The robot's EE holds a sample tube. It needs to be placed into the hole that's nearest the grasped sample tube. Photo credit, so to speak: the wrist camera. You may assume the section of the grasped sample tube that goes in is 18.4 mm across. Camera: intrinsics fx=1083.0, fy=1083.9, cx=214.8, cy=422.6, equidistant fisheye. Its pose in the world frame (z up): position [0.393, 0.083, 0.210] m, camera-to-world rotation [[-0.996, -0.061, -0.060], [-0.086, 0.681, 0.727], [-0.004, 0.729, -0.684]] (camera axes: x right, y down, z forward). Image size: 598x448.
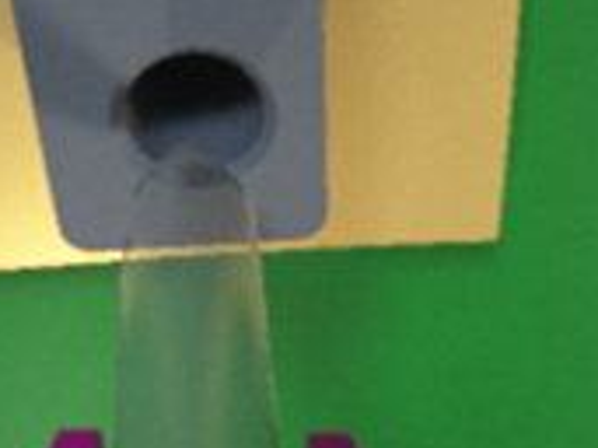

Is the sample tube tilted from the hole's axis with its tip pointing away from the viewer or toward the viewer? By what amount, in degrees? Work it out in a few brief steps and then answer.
If it were straight, the sample tube would be seen about 33° from end-on
It's seen about 33° from end-on
Its back end leans 33 - 33 = 0°
Final answer: 0°

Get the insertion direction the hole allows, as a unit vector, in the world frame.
[0.00, 0.00, -1.00]

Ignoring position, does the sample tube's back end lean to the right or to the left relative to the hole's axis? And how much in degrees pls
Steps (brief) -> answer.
Tip at (187, 154)
50 mm back along its center line: (194, 383)
If it were straight, that would be at (177, 384)
The difference has a component of 16.7 px to the right
At about 8.44 px/mm, that's 16.7 / 8.44 = 2.0 mm
Its back end leans asin(2.0 / 50) = 2° that way, so its tip points to the left
Final answer: right, 2°

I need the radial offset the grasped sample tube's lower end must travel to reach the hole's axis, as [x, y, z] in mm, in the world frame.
[-0.5, -5.4, 0.0]

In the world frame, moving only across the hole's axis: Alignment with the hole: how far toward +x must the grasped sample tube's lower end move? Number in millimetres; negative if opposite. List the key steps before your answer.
Move to the right ≈ 0.7 mm, along [-1.00, -0.04, 0.00]
Move away from the viewer ≈ -5.3 mm, along [-0.04, 1.00, 0.00]
x: 0.7 × -1.0 + -5.3 × -0.04 = -0.5 mm
Final answer: -0.5

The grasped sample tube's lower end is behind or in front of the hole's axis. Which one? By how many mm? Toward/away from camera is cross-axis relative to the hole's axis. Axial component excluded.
behind, 5.3 mm

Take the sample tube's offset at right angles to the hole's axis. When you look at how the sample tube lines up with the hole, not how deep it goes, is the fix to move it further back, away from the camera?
No

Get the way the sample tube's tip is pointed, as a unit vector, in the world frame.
[0.04, 0.01, -1.00]
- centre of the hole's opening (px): (193, 120)
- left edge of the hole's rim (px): (122, 117)
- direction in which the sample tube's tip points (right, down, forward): [-0.04, -0.73, 0.68]
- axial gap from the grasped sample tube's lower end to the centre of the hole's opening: 1.6 mm
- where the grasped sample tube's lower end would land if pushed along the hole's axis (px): (187, 149)
